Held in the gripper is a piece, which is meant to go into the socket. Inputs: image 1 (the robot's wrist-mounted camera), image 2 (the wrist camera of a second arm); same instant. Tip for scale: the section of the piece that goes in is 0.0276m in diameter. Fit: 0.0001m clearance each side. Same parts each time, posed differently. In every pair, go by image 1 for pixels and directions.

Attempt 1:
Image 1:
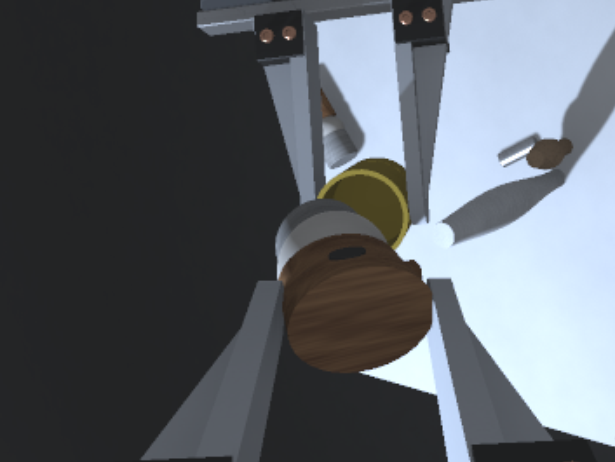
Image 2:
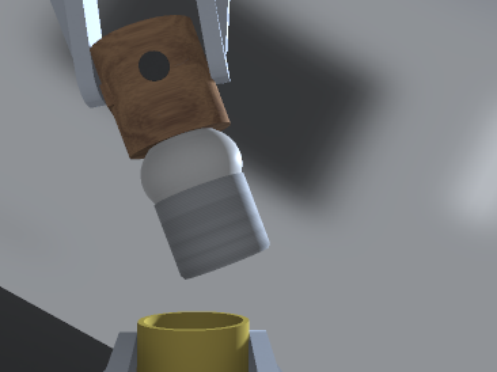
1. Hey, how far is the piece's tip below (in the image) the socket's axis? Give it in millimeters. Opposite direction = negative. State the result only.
5
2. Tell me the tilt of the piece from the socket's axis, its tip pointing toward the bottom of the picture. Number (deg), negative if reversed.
1
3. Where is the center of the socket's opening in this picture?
(360, 217)

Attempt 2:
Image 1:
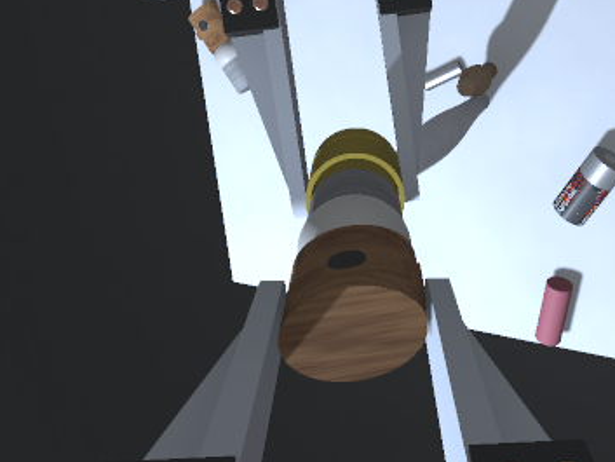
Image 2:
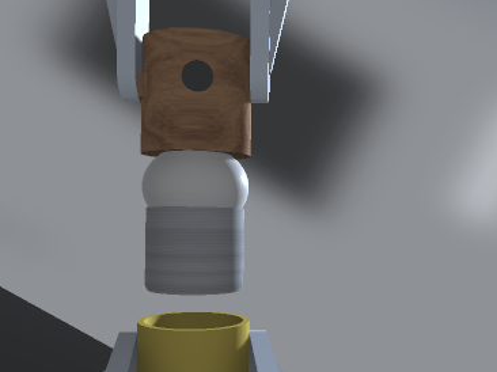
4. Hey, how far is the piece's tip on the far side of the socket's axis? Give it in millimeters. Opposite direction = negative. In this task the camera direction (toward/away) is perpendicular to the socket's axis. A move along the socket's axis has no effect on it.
0
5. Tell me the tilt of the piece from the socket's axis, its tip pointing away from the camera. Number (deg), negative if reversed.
0
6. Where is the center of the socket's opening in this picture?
(355, 200)

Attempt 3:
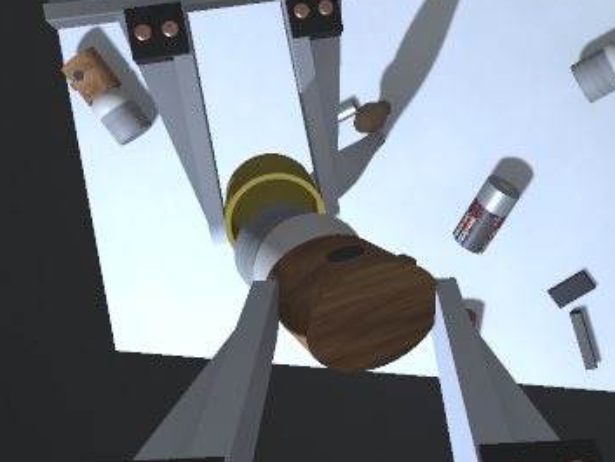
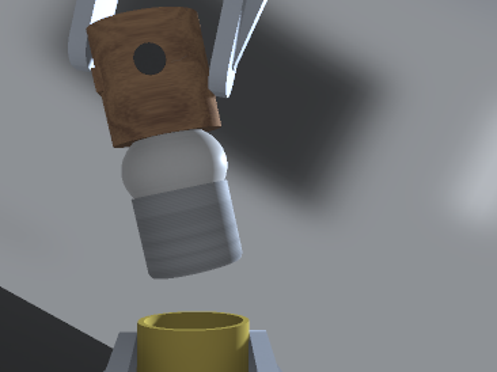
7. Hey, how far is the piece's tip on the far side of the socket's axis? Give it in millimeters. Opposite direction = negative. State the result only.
4
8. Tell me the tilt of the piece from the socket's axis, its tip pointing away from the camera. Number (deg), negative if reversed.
4
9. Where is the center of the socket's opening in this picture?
(276, 221)

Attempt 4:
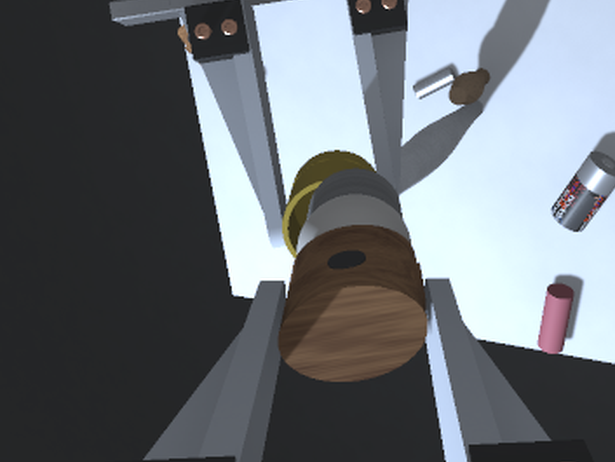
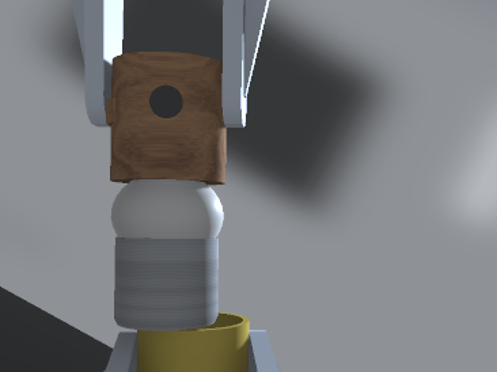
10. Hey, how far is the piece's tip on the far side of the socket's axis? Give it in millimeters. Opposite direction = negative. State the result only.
-6
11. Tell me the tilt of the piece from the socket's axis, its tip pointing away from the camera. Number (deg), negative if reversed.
0
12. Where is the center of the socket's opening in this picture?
(334, 228)

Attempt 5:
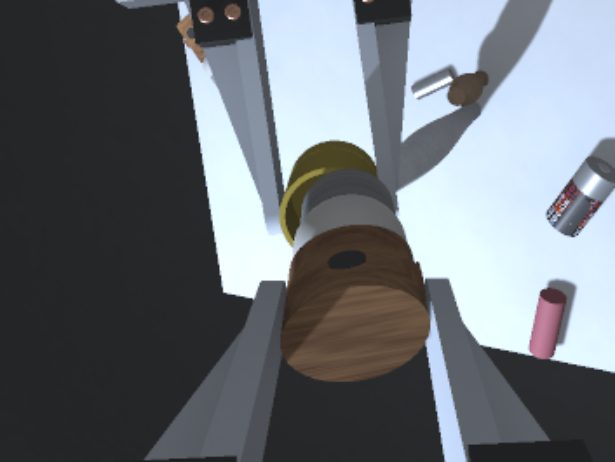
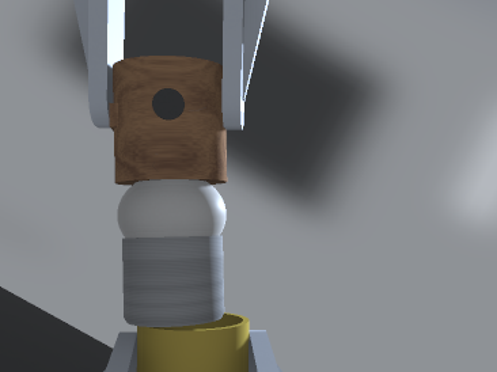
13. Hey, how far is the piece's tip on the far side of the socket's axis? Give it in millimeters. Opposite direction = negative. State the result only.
-3
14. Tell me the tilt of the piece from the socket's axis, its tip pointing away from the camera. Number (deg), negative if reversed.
0
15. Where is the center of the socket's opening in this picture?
(331, 216)

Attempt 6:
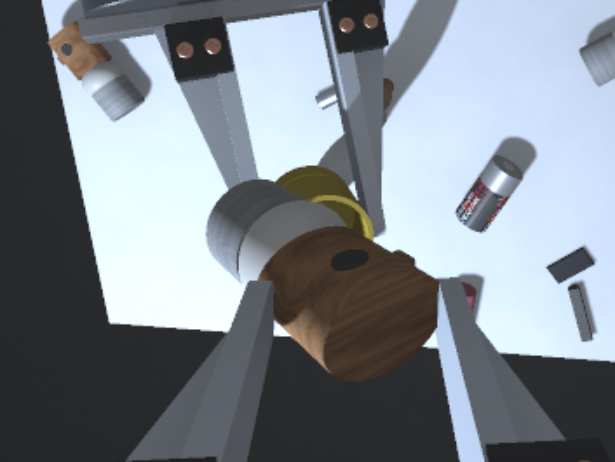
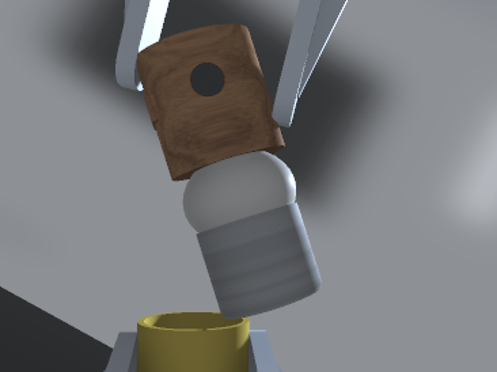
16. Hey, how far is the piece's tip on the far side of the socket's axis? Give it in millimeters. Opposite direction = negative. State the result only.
-17
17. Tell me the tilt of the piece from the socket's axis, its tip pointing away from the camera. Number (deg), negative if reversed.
-5
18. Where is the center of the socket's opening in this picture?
(325, 242)
